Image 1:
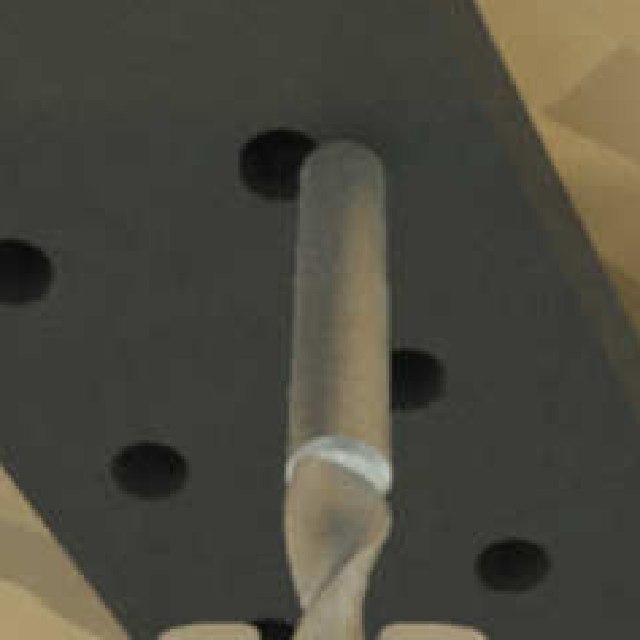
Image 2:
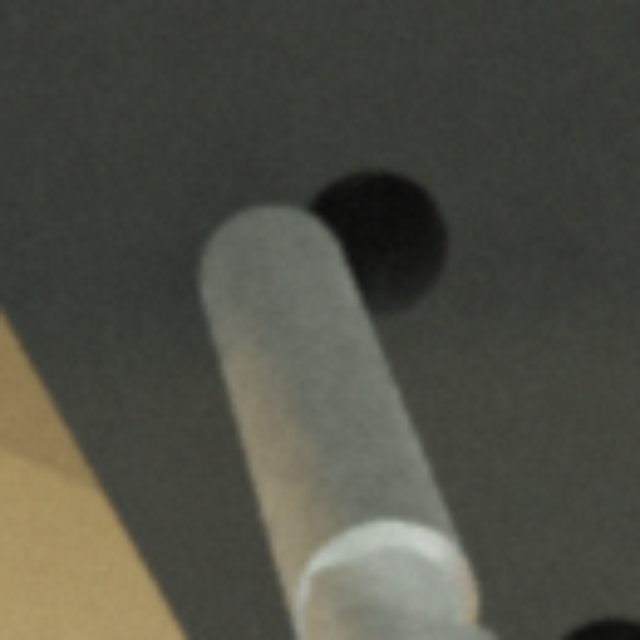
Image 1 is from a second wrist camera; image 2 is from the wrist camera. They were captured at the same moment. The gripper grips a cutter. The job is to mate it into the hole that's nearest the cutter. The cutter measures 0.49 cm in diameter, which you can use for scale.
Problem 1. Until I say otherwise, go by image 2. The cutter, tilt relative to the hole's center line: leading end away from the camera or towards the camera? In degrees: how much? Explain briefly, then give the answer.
Leading end at x=269, y=269
20 mm back along its center line: x=352, y=509
If it were straight, that would be at x=316, y=497
The difference has a component of 20.8 px away from the camera
At about 33.22 px/mm, that's 20.8 / 33.22 = 0.6 mm
Its back end leans asin(0.6 / 20) = 2° that way, so its leading end points towards the camera
So: 2° towards

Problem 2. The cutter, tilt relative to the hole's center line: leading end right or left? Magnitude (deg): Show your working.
Leading end at x=269, y=269
20 mm back along its center line: x=352, y=509
If it were straight, that would be at x=316, y=497
The difference has a component of 32.0 px right
At about 35.35 px/mm, that's 32.0 / 35.35 = 0.9 mm
Its back end leans asin(0.9 / 20) = 3° that way, so its leading end points left
So: 3° left

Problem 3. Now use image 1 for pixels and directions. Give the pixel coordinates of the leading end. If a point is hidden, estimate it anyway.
x=342, y=171

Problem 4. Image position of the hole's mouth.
x=281, y=165

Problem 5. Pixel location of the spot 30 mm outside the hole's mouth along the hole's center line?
x=290, y=527

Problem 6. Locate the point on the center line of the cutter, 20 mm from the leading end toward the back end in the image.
x=339, y=388

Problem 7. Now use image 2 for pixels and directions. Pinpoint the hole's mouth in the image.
x=372, y=243

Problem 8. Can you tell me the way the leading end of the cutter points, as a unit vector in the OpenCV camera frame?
[-0.09, -0.21, 0.97]

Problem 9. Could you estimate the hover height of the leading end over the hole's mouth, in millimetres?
1.2

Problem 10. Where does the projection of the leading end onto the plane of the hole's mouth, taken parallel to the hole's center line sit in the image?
x=267, y=258

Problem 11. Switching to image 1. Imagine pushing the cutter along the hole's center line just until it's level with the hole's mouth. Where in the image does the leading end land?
x=341, y=160
